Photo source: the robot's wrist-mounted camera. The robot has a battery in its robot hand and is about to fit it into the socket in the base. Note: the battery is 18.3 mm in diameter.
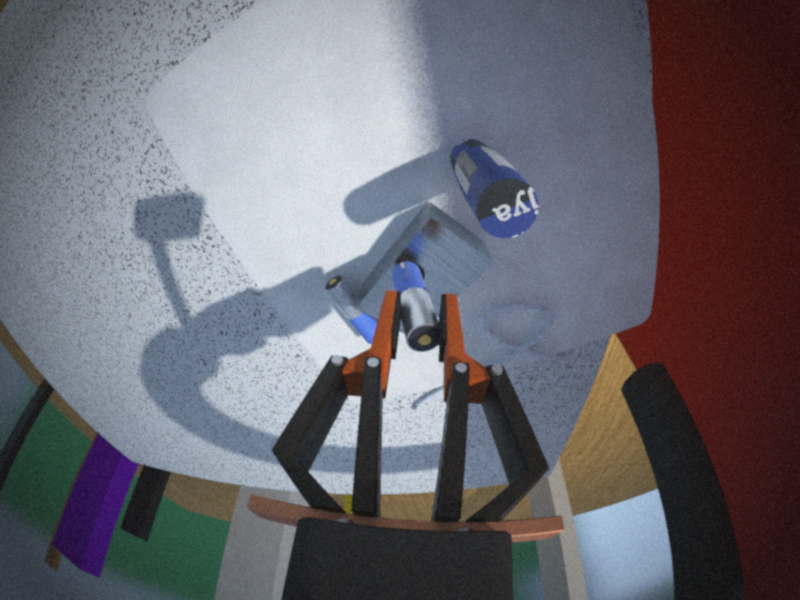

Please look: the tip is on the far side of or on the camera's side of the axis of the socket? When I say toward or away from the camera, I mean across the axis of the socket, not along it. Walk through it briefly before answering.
Tip at [405, 273], socket at [410, 274]
Gap along the axis ≈ 8.6 mm
Pushed straight in, it lands at [406, 266]
Its miss has a component of 7.9 px towards the camera
Scale that way ≈ 1.25 px/mm
Offset = 7.9 / 1.25 = 6.3 mm
Answer: camera's side

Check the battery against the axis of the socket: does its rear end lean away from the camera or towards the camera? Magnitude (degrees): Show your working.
If it were straight, the battery would be seen about 33° from end-on
It's seen about 30° from end-on
Its rear end leans 33 - 30 = 3° towards the camera, so its tip points away from the camera
Answer: 3 degrees towards
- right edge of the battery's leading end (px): [419, 272]
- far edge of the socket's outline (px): [410, 286]
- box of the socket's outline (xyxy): [396, 262, 425, 286]
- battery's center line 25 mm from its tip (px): [411, 294]
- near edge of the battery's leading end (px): [405, 261]
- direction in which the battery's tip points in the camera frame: [-0.13, -0.55, 0.82]
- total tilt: 9 degrees
